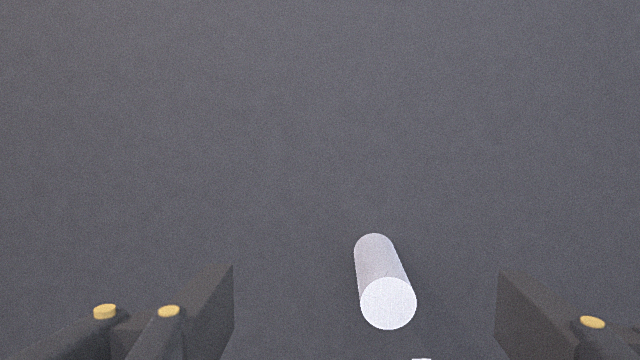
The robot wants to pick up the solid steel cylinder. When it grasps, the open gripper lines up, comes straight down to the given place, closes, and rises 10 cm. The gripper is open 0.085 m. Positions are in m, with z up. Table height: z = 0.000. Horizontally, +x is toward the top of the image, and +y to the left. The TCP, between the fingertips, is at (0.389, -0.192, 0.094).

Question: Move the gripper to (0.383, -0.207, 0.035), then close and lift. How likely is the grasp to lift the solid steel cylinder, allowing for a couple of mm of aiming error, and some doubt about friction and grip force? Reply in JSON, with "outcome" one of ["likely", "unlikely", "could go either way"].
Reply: {"outcome": "likely"}
